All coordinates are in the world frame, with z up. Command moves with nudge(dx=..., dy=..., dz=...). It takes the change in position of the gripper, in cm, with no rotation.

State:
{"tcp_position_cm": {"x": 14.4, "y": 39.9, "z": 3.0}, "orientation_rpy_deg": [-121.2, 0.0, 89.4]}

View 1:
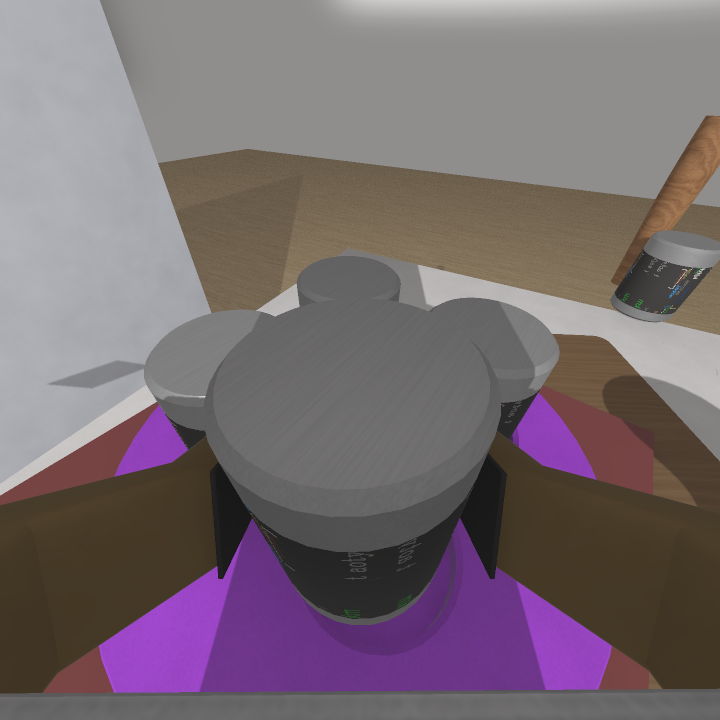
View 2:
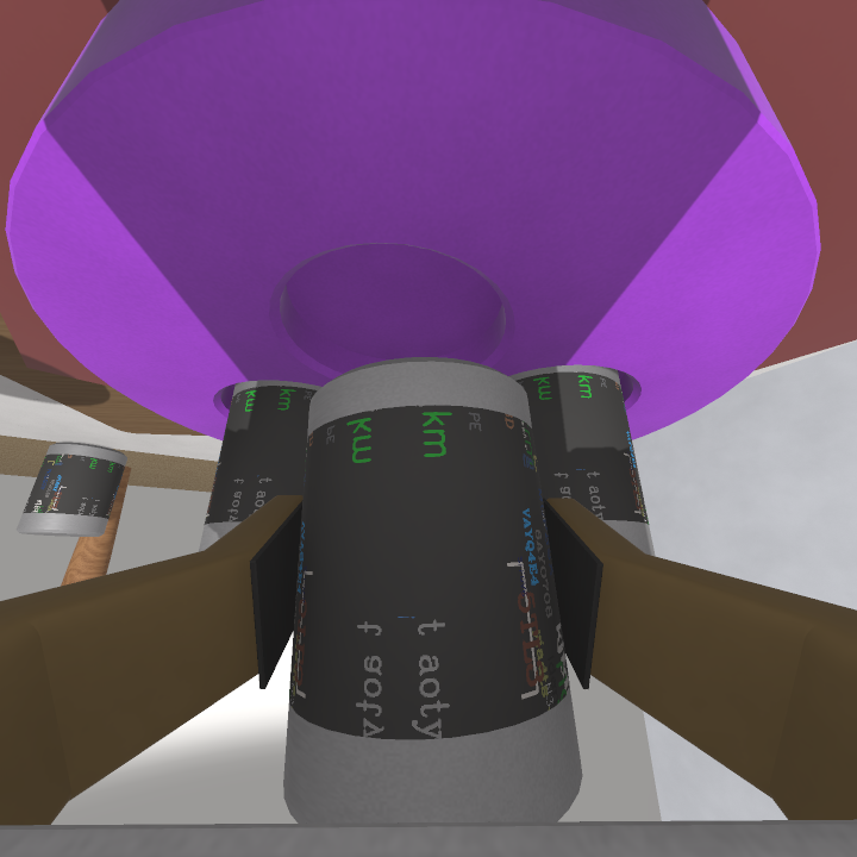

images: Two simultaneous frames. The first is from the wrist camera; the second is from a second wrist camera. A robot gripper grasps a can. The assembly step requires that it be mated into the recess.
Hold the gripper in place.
nudge(dx=0.0, dy=0.0, dz=0.0)
